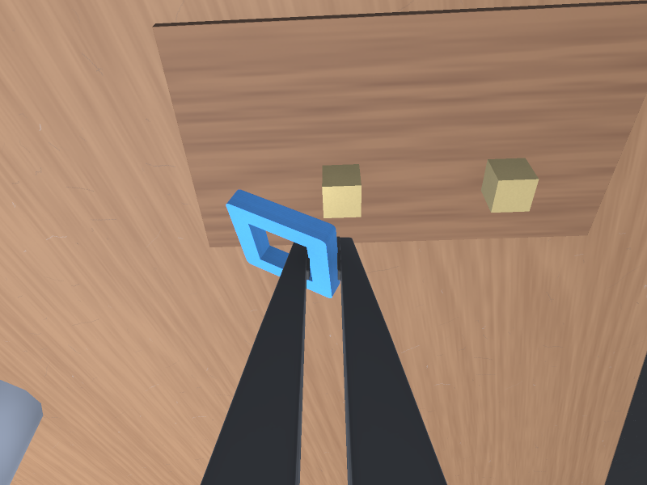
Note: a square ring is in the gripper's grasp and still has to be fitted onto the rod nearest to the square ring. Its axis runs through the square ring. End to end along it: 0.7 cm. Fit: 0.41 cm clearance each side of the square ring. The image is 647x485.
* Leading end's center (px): (291, 238)
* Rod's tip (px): (342, 202)
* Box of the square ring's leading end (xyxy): [236, 187, 340, 284]
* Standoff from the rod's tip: 21.7 mm
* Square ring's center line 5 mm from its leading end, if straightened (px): (290, 247)
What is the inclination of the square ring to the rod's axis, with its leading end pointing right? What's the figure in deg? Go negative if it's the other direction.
27
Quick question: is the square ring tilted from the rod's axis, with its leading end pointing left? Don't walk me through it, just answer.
No
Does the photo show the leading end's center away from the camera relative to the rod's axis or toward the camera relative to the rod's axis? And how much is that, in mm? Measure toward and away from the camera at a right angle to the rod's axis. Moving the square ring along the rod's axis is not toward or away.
Away, 1.7 mm
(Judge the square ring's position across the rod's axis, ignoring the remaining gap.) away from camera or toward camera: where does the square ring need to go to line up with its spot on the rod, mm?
toward camera, 1.7 mm
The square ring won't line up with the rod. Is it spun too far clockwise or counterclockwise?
It's spun 2° too far clockwise.
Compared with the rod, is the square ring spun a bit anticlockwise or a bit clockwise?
clockwise
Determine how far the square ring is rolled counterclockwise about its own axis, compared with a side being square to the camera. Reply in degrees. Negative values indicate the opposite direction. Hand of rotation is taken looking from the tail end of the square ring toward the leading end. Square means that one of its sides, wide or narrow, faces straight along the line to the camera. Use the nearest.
25
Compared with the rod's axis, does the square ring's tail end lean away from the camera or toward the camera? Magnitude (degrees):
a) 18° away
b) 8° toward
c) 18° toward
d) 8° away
a
